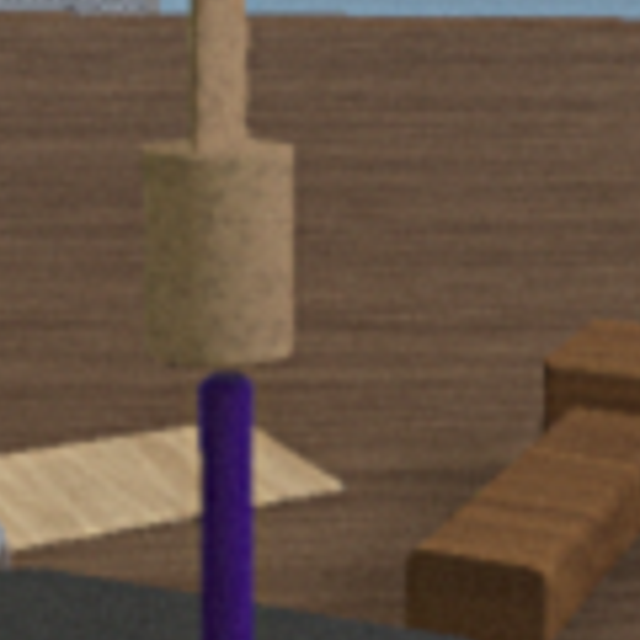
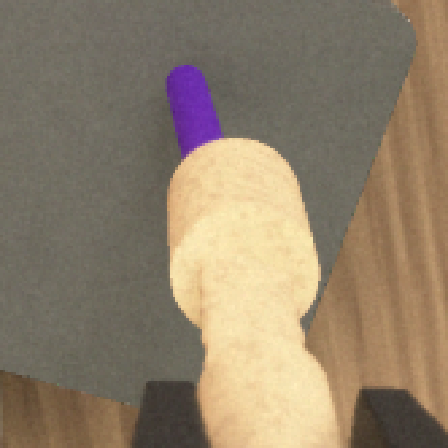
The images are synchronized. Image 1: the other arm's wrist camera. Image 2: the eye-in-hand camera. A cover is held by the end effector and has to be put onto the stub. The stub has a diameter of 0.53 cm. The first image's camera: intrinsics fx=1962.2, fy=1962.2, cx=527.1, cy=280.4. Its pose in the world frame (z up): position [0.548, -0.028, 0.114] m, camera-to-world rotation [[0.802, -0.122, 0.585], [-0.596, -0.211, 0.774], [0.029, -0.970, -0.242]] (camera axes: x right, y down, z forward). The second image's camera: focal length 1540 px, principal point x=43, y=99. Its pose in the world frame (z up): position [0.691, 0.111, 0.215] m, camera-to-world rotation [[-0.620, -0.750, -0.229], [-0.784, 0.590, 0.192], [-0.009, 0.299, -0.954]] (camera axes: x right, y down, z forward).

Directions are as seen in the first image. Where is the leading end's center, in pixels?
x=220, y=352
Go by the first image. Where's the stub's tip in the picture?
x=225, y=376
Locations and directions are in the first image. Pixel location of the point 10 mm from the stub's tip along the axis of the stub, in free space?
x=224, y=275
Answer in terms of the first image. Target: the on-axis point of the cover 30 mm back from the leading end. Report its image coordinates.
x=218, y=34
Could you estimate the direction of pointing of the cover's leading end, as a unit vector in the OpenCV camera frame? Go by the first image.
[-0.02, 0.98, 0.19]
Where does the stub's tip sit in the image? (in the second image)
x=214, y=187
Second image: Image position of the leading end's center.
x=233, y=198
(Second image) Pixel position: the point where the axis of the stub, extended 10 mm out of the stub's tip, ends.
x=223, y=222
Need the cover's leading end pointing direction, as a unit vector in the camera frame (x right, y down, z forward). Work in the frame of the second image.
[0.06, -0.31, 0.95]
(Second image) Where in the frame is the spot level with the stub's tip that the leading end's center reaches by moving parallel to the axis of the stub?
x=230, y=189
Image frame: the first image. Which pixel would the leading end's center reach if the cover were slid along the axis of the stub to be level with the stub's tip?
x=220, y=381
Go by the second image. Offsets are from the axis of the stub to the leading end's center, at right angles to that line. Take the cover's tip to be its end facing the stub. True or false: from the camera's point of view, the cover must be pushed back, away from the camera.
False
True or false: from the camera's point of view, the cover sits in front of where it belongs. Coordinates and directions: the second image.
False
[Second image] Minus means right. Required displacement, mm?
1.7 mm
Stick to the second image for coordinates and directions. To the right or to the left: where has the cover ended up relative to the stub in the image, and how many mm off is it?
To the right, 1.7 mm
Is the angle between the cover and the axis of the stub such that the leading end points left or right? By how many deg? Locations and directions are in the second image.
Right, 3°
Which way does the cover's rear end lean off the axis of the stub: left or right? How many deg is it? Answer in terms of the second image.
Left, 3°
